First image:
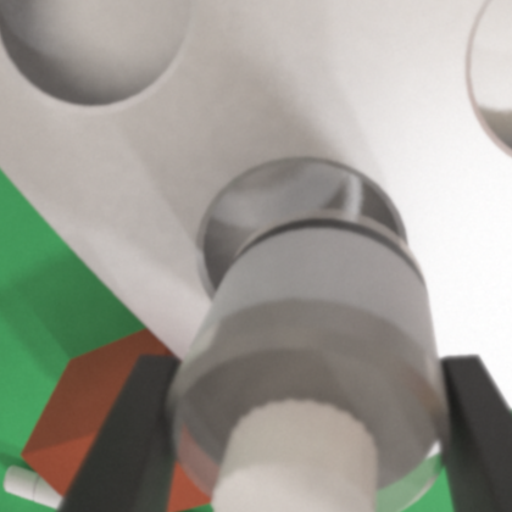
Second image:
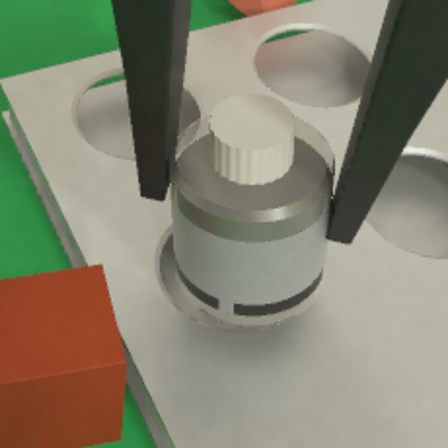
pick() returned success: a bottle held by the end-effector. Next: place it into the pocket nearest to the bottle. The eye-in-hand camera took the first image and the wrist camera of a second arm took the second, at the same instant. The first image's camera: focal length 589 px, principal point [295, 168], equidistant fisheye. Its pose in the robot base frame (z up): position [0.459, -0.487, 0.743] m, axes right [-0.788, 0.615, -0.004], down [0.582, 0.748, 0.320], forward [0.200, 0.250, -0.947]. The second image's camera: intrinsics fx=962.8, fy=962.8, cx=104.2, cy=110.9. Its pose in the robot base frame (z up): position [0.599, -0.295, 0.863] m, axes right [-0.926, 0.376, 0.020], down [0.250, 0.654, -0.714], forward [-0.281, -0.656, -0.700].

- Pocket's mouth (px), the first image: [302, 259]
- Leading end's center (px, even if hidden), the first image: [326, 299]
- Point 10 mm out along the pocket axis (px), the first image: [302, 281]
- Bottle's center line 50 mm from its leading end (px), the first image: [299, 473]
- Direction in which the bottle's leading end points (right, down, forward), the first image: [0.12, -0.30, 0.95]
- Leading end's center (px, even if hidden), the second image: [248, 270]
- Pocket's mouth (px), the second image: [232, 265]
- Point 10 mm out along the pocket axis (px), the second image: [236, 244]
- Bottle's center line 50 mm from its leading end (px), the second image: [251, 144]
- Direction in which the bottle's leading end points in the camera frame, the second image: [0.08, 0.75, 0.66]
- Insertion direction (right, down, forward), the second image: [-0.02, 0.71, 0.70]
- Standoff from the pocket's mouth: 7 mm
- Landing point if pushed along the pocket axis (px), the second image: [245, 284]
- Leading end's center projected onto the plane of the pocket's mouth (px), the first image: [325, 282]
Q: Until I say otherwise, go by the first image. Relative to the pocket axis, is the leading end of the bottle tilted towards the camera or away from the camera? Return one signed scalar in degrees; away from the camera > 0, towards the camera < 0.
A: 1.7
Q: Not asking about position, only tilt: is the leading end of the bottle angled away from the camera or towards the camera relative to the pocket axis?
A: Away
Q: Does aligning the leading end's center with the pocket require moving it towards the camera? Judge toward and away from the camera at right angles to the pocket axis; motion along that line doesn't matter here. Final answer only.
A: Yes
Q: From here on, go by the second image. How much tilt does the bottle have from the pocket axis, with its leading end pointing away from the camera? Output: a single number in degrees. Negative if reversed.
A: -1.5
